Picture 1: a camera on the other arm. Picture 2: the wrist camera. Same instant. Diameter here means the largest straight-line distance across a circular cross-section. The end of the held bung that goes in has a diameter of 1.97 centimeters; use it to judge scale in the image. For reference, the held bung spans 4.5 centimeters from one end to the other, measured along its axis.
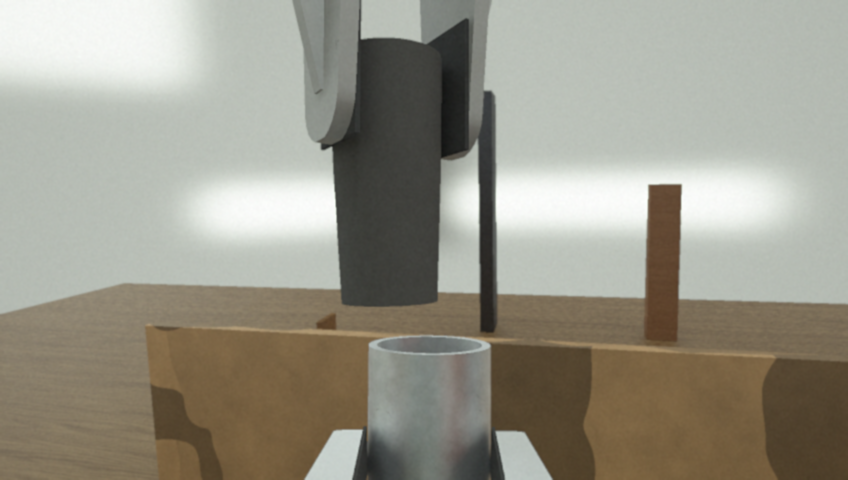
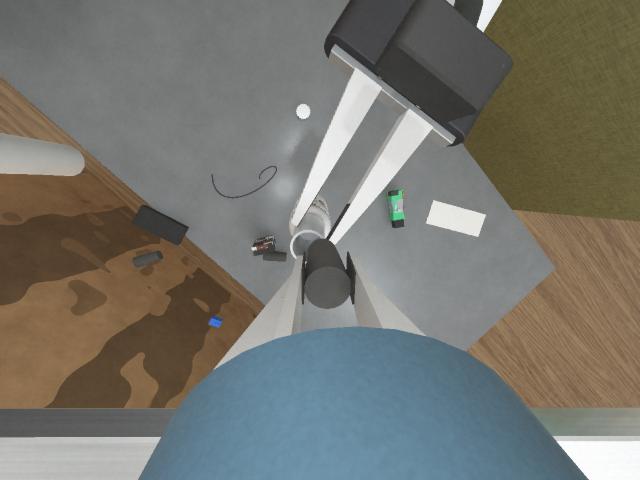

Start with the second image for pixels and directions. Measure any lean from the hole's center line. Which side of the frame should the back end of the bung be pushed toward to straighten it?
Left
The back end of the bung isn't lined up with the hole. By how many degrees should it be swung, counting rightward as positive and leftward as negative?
-2°
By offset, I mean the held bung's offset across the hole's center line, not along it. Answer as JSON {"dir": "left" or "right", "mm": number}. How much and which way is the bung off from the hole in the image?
{"dir": "right", "mm": 9}
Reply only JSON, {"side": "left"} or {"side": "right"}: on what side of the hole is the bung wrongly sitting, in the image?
{"side": "right"}
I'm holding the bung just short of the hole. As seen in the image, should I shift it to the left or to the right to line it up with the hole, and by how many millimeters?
To the left, 9 mm
